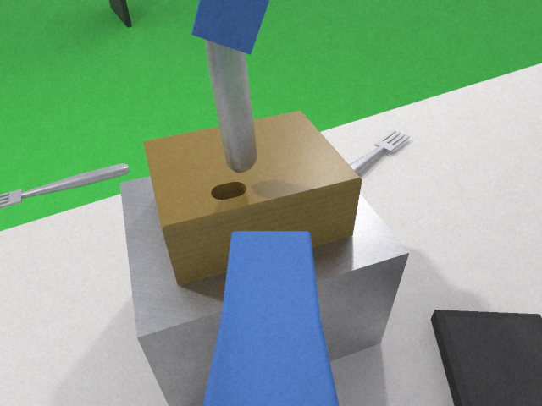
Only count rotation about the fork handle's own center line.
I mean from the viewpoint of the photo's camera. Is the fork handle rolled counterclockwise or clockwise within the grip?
counterclockwise

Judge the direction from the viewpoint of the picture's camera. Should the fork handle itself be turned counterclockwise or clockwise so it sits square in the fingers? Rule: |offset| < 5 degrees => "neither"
clockwise

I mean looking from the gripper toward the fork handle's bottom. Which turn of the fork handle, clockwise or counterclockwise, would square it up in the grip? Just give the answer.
clockwise
